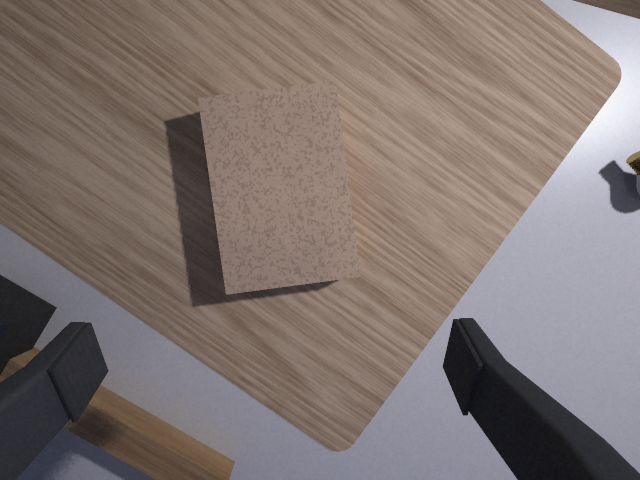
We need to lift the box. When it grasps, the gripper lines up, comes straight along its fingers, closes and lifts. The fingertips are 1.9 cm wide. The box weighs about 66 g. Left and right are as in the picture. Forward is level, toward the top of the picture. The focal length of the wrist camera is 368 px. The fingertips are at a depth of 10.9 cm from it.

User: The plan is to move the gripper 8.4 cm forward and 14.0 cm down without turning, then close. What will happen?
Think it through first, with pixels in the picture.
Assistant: Open fingertips: (217, 151) and (371, 151)
Their height above the table: 1.3 cm
Way in: a finger hits the box at (208, 172).
Answer: A finger hits the box on the way in.

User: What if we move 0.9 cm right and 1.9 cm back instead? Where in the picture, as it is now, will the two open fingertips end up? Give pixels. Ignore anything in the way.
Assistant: (134, 411) and (476, 406)

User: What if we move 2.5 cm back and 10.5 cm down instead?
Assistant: (204, 329) and (380, 327)
